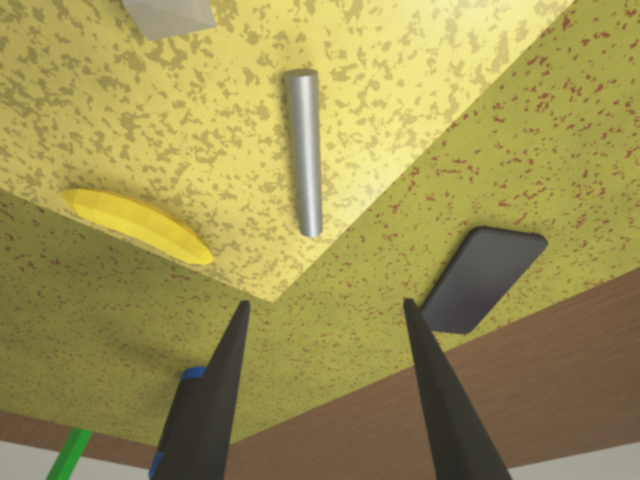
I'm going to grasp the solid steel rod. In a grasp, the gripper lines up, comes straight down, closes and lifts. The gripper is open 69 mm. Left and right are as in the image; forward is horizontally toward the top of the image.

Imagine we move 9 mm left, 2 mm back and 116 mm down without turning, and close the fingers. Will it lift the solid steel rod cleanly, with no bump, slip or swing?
Yes

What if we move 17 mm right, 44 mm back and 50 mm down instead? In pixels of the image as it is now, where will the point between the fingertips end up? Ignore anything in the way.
(350, 282)
